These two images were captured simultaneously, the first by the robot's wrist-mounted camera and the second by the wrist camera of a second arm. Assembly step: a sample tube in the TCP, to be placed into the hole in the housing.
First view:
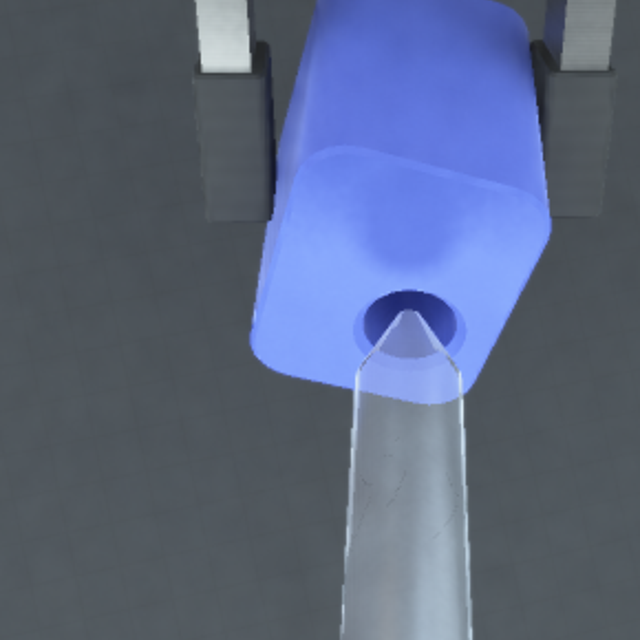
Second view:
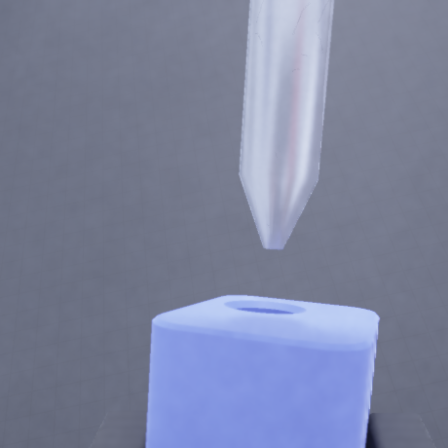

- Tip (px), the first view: (409, 319)
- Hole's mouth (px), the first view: (409, 332)
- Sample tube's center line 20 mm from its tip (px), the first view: (408, 436)
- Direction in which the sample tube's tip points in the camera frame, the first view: [0.01, -0.73, 0.69]
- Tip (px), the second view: (273, 248)
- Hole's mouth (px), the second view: (265, 306)
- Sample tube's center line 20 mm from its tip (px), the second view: (282, 121)
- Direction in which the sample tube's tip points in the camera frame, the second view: [-0.07, 0.99, 0.15]
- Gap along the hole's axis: 12 mm
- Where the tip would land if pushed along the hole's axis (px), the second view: (267, 318)
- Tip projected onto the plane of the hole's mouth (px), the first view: (410, 258)
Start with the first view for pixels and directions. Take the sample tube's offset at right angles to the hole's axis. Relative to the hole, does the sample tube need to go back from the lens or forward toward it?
Back from the lens, 13 mm.
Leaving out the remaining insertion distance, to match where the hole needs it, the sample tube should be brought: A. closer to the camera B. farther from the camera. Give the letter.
B
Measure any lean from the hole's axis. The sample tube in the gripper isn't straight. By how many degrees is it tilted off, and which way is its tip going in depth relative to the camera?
2°, tip away from the camera
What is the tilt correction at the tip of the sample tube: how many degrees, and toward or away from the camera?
2° toward the camera
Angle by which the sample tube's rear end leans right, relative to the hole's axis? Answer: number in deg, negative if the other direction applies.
0
